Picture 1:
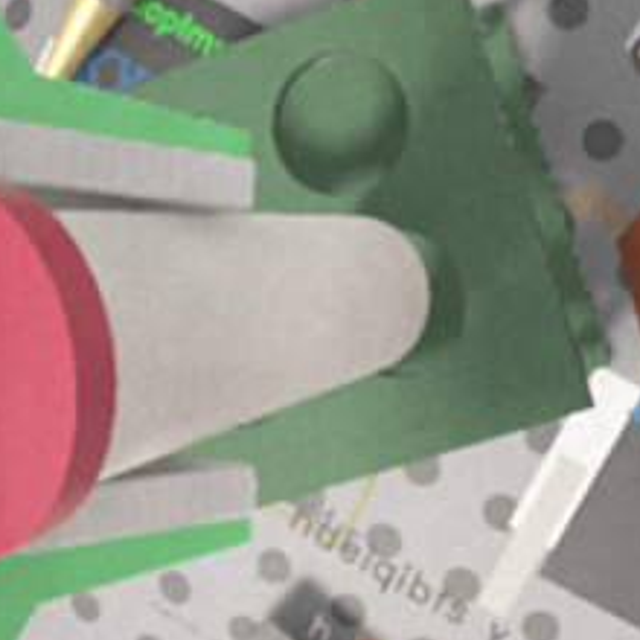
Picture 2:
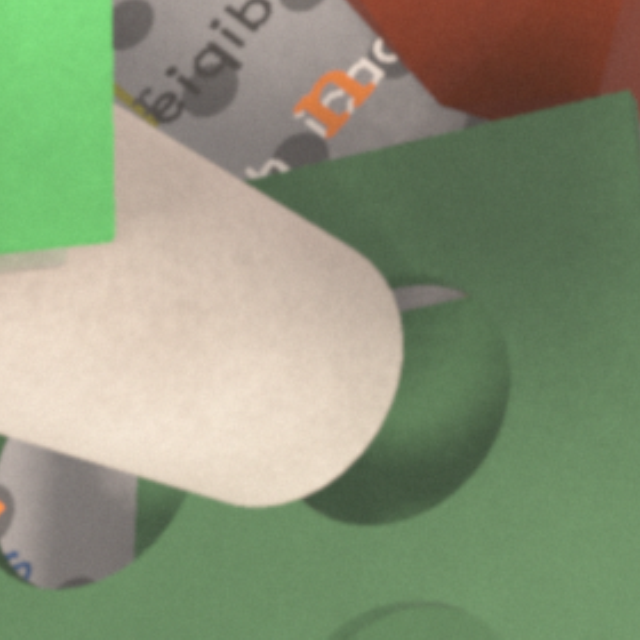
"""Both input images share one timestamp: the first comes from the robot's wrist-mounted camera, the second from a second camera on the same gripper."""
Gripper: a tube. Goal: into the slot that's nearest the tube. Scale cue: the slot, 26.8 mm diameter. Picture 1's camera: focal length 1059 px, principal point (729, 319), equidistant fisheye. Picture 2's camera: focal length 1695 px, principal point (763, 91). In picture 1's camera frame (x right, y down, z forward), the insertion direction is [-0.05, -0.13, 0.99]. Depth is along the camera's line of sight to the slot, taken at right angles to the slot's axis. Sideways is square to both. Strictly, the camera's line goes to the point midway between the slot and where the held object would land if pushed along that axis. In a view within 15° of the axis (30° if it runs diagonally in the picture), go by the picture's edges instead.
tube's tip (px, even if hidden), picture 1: (357, 294)
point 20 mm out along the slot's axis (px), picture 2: (299, 335)
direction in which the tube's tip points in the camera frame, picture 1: [0.02, -0.08, 1.00]
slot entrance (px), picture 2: (388, 395)
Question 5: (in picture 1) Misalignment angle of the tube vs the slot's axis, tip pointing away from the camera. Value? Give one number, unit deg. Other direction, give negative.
-3
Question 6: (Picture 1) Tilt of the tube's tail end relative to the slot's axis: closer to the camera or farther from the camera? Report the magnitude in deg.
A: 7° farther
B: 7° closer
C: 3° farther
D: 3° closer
C
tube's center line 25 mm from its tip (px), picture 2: (124, 298)
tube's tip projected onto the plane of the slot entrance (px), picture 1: (382, 285)
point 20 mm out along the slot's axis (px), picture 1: (363, 318)
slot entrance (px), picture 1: (394, 304)
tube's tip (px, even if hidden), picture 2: (283, 369)
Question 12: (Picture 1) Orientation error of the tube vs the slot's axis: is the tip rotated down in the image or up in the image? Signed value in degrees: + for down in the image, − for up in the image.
4
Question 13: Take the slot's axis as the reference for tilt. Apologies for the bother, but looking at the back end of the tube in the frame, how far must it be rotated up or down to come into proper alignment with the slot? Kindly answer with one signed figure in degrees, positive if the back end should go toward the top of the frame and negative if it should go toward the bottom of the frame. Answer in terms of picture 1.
-4°
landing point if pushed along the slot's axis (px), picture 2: (353, 414)
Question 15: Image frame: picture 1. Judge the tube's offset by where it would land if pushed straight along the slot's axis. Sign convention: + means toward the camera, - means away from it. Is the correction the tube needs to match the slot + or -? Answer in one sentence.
The correction is +.
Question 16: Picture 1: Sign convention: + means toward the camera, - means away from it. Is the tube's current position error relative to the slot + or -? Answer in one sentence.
The error is -.
